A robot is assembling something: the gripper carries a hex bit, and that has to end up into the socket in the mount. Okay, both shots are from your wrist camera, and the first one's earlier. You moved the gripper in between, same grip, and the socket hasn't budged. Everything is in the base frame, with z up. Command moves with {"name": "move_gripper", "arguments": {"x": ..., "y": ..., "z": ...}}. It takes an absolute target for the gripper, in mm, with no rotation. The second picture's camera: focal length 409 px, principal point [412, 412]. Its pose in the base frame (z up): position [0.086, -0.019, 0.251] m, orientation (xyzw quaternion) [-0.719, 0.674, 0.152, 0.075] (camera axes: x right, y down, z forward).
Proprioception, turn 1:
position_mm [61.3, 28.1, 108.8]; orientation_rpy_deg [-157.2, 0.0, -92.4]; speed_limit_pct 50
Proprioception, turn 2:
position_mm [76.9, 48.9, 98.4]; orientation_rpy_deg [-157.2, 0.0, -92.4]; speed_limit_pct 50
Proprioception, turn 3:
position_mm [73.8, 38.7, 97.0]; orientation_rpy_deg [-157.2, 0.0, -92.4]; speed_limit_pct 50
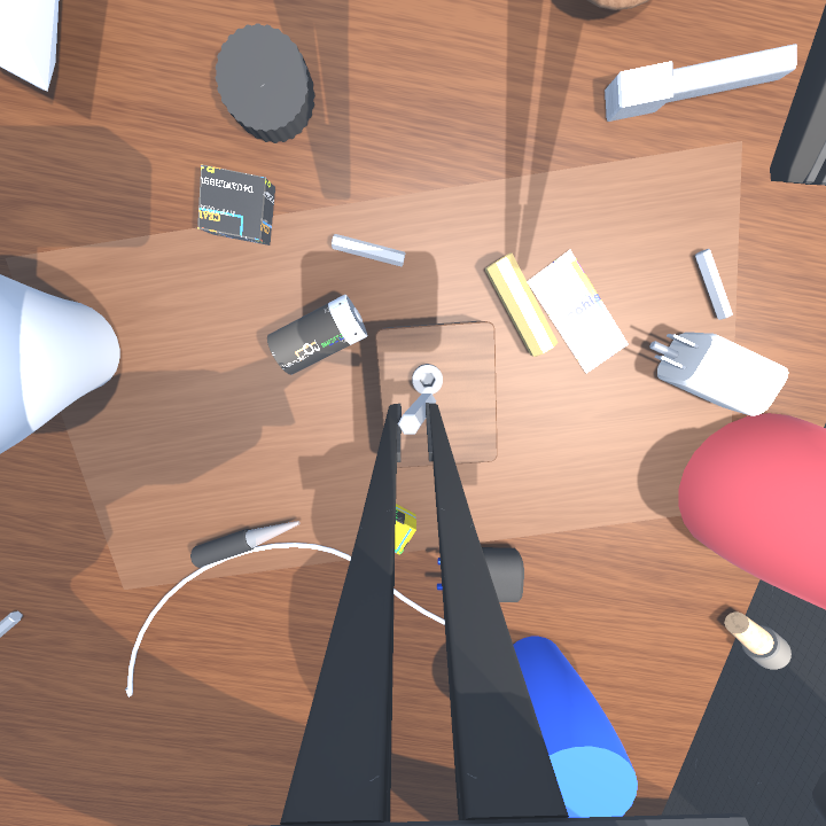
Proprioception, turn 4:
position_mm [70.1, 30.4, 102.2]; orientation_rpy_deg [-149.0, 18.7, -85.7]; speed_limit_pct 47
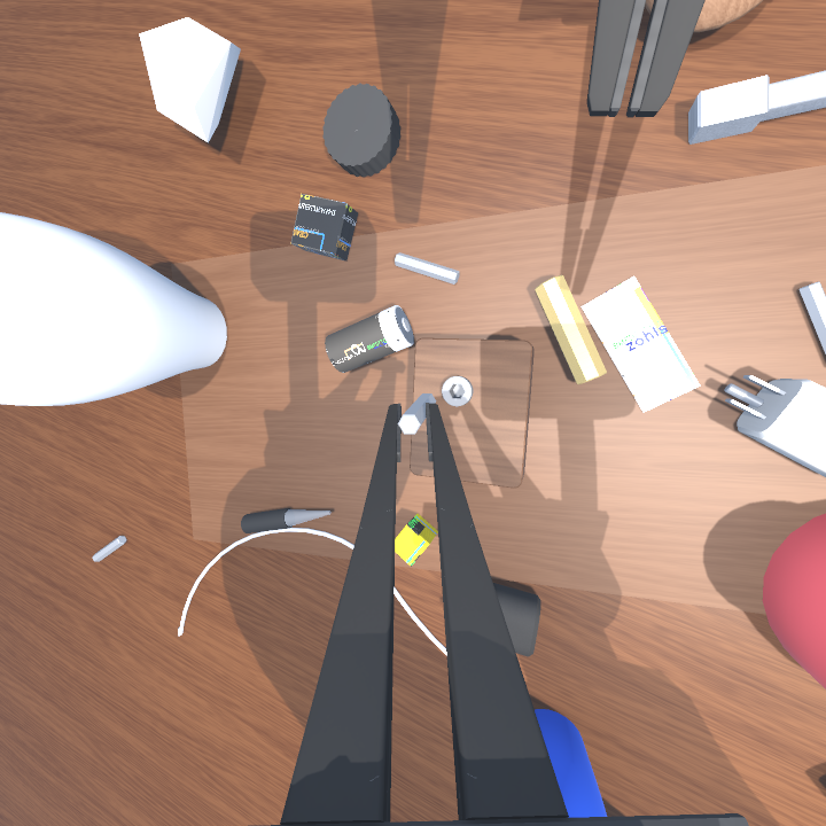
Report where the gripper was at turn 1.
[61.3, 28.1, 108.8]

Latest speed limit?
47%
